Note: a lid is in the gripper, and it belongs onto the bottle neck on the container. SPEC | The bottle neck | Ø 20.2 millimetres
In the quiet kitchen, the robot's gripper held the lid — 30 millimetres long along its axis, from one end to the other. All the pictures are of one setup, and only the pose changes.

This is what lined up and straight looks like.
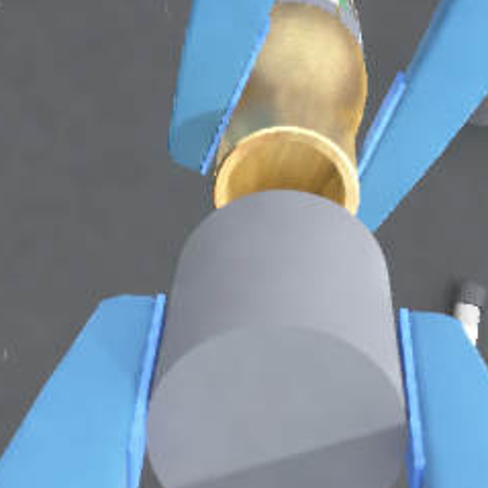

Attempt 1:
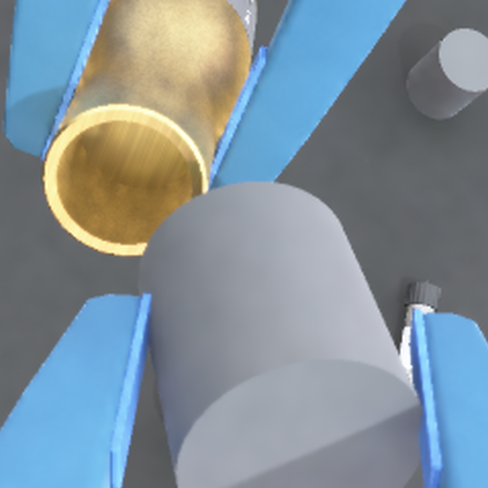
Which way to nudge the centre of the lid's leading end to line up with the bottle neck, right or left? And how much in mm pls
16 mm left
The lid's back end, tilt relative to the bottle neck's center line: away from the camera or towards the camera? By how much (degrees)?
7° away
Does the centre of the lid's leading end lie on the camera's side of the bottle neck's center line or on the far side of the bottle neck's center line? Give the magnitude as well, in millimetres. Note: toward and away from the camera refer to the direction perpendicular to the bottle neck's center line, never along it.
3 mm to the far side
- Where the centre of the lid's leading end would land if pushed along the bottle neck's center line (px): (247, 234)
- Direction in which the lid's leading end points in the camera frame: [-0.23, -0.57, 0.79]

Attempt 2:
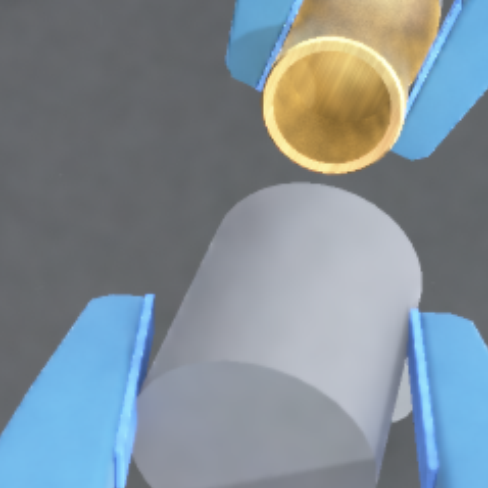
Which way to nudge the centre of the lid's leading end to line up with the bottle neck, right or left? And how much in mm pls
4 mm left
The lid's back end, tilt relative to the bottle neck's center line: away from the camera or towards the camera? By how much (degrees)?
12° away
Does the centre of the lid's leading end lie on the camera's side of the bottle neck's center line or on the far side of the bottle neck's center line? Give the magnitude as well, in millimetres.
8 mm to the far side
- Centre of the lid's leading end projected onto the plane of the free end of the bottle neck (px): (344, 168)
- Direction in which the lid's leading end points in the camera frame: [0.22, -0.57, 0.79]

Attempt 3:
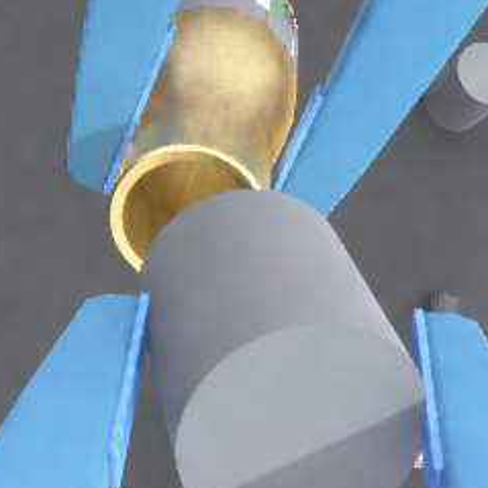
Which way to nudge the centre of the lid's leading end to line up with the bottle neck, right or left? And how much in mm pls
8 mm left
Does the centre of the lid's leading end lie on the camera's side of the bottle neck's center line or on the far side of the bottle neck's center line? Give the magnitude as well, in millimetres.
2 mm to the far side
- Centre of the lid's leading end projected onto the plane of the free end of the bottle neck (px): (246, 241)
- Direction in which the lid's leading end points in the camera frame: [-0.24, -0.43, 0.87]

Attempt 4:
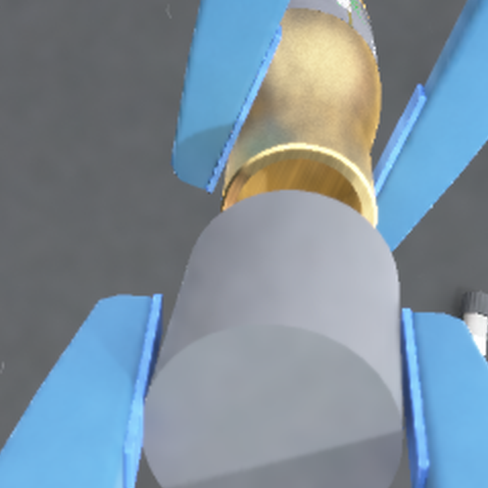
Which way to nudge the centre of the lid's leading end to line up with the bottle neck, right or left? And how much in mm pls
1 mm right
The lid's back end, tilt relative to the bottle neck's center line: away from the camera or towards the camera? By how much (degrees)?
0°
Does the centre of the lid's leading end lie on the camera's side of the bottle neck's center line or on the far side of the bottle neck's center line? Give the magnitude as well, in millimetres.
2 mm to the far side
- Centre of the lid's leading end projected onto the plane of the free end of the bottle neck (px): (293, 231)
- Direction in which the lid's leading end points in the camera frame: [0.06, -0.43, 0.90]

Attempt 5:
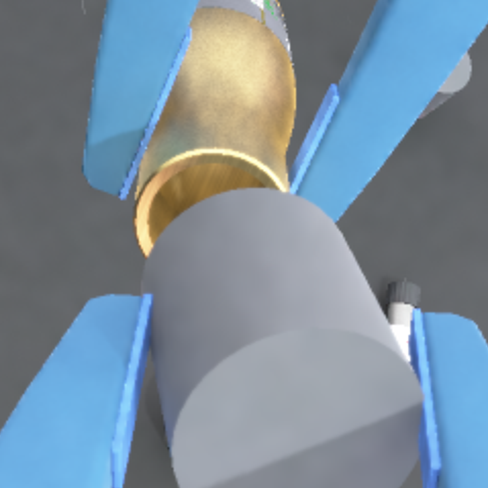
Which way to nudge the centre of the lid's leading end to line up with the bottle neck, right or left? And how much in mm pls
4 mm left
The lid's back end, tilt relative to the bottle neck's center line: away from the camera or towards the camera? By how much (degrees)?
1° away
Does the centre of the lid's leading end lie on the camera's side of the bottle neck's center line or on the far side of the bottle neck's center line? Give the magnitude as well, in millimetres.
2 mm to the far side
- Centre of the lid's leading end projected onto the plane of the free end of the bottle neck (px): (245, 234)
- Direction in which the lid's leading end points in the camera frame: [-0.21, -0.45, 0.87]
